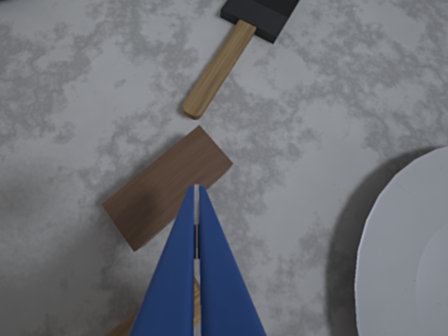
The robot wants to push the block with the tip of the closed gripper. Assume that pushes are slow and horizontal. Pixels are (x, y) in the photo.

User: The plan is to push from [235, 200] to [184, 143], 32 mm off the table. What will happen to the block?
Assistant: It slides, and turns counterclockwise by about 40° (seen from above).
